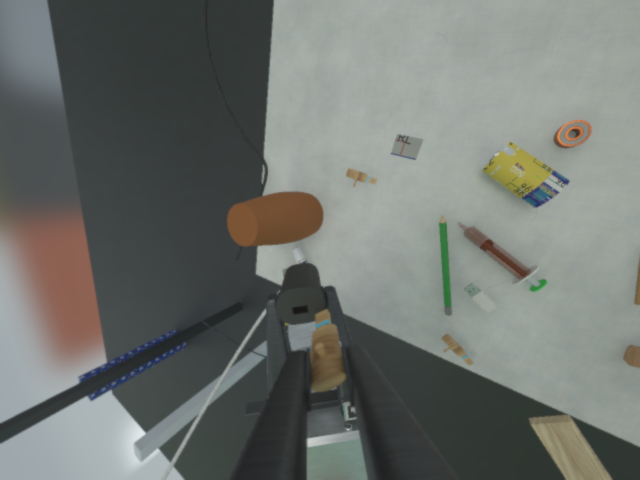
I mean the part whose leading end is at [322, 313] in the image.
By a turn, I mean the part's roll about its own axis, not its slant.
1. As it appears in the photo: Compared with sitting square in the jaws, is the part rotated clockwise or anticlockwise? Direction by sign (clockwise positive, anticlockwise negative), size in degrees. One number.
-21
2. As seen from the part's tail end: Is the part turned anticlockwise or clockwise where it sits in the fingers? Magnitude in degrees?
21° anticlockwise
